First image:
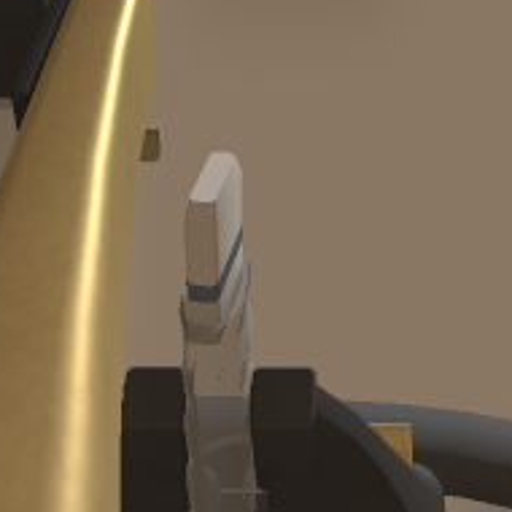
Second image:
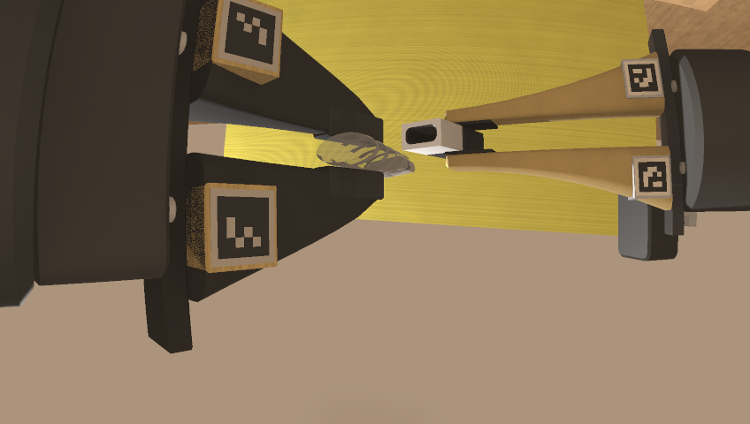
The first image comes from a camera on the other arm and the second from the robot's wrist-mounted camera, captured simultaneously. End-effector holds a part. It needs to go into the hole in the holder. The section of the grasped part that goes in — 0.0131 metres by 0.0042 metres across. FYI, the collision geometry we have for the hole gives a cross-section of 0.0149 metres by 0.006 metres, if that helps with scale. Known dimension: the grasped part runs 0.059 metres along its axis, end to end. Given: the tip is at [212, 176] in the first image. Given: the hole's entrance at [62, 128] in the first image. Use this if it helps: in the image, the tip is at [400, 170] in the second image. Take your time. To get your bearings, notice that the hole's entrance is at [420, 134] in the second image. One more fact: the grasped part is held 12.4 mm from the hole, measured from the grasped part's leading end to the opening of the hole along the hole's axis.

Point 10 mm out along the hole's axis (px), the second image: [406, 130]

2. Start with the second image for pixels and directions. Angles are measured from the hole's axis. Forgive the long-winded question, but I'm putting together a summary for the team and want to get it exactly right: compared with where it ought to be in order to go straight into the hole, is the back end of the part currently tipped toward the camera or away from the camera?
Toward

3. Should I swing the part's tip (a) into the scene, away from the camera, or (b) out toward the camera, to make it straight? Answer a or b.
b

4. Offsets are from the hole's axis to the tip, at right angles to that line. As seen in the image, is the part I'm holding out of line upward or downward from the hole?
downward

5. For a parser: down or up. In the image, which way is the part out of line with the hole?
down
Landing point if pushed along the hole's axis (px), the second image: [418, 173]
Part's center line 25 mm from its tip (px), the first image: [217, 335]

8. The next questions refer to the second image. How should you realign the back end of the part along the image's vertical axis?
Tilt it down

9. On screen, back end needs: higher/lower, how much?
Lower, 6°

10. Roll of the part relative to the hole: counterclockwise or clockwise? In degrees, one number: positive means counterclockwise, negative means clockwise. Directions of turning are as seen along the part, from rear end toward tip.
+10

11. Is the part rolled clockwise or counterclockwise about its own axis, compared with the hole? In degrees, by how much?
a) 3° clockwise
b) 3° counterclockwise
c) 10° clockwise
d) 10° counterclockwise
d
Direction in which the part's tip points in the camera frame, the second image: [0.33, 0.01, 0.94]

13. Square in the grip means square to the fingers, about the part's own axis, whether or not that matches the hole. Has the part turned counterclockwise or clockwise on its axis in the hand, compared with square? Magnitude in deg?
10° counterclockwise
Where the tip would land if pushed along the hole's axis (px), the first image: [204, 117]
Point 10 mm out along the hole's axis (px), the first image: [76, 176]
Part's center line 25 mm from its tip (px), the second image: [381, 163]

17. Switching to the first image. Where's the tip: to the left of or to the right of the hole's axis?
Right

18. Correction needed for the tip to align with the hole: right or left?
Left
